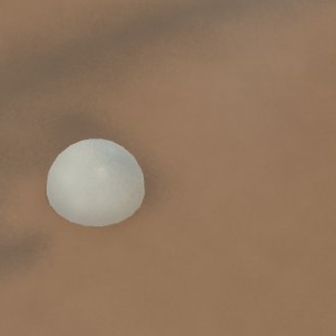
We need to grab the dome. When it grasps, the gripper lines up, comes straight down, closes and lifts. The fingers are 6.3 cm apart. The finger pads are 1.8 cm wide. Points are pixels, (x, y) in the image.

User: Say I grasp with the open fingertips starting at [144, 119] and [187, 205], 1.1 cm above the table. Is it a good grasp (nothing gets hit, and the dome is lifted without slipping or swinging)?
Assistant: No
